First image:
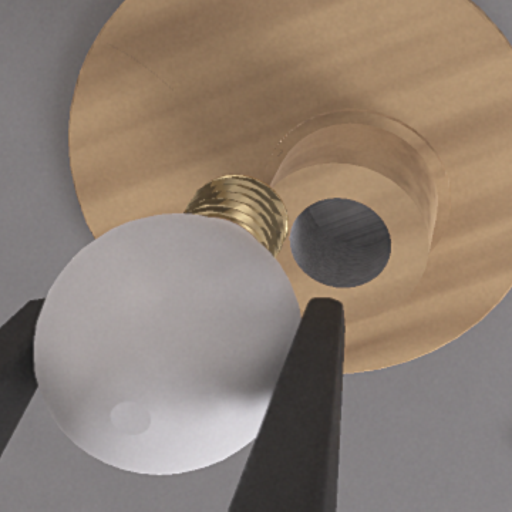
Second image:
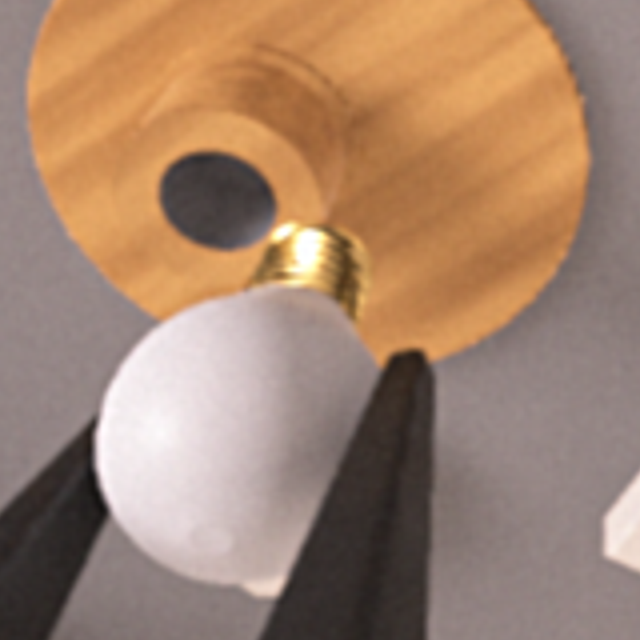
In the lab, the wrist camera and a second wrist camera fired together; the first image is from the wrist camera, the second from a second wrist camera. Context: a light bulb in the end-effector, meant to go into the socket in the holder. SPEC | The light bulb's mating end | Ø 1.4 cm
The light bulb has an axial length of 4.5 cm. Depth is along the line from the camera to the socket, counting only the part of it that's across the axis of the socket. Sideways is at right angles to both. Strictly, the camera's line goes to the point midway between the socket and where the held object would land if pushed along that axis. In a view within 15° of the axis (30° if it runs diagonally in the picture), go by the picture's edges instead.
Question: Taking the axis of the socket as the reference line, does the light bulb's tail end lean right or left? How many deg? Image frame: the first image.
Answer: 0°
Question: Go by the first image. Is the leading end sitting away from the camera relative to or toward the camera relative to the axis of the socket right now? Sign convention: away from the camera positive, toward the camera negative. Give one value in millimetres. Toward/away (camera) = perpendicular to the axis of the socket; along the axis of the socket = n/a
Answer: -2
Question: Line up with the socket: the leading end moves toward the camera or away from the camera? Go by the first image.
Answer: Away
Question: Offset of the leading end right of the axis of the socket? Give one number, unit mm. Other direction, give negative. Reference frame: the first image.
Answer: -14
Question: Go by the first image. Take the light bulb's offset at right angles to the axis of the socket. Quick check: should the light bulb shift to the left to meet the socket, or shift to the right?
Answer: It should shift to the right.
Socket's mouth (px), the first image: [340, 243]
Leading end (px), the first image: [240, 217]
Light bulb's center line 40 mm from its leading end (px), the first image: [147, 387]
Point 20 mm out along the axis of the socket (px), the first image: [314, 316]
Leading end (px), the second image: [319, 265]
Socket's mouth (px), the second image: [217, 201]
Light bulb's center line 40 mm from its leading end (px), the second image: [226, 498]
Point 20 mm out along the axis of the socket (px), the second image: [166, 291]
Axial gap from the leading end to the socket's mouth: 7 mm
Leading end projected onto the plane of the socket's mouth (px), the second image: [331, 234]
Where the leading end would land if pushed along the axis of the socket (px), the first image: [252, 194]
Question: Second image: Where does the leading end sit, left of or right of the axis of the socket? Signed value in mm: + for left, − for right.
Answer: -14
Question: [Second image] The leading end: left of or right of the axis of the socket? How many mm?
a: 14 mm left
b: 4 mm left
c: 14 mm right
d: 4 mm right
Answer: c
